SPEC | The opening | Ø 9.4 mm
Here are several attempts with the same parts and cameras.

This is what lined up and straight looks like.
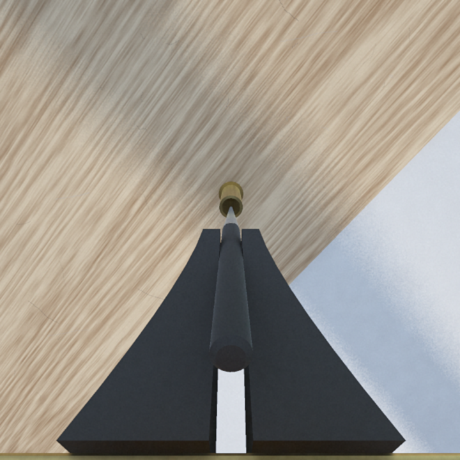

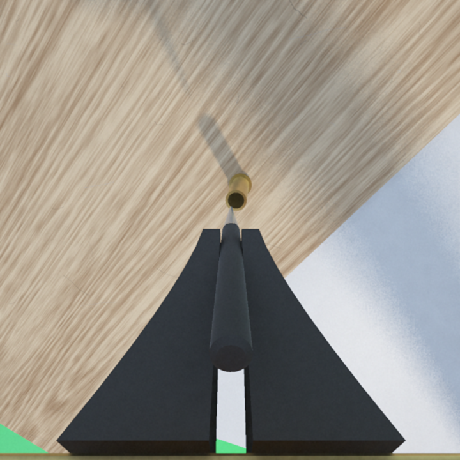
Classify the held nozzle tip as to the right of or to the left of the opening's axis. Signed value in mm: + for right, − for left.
-1.2

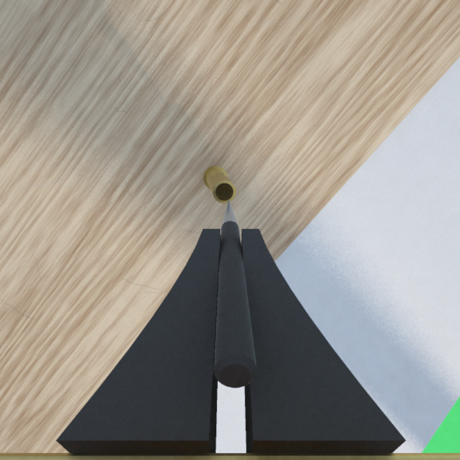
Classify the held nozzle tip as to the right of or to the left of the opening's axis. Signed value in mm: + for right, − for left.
1.5
